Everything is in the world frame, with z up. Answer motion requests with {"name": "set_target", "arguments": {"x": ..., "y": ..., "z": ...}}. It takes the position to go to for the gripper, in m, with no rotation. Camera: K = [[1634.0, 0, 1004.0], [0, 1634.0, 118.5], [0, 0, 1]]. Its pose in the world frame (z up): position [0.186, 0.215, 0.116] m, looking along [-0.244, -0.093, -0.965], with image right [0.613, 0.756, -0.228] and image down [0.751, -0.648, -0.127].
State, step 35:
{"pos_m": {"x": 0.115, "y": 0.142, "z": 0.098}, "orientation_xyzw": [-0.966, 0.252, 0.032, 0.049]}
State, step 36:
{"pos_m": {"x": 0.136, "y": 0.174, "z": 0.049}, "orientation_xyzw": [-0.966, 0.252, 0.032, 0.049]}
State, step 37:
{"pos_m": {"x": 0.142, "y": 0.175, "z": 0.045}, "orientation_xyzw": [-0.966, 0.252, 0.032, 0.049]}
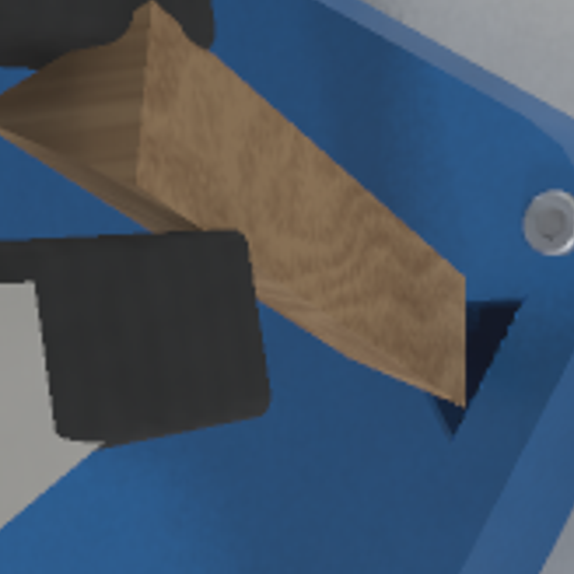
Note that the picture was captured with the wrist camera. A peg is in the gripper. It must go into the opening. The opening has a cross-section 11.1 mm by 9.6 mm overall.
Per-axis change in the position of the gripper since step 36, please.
{"x": 0.006, "y": 0.001, "z": -0.004}

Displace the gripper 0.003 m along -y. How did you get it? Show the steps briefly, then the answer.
Now at {"x": 0.142, "y": 0.175, "z": 0.045}
Move by {"x": 0.000, "y": -0.003, "z": 0.000}
x: 0.142 + 0.000 = 0.142
y: 0.175 - 0.003 = 0.172
z: 0.045 + 0.000 = 0.045
So: {"name": "set_target", "arguments": {"x": 0.142, "y": 0.172, "z": 0.045}}

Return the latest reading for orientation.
[-0.966, 0.252, 0.032, 0.049]
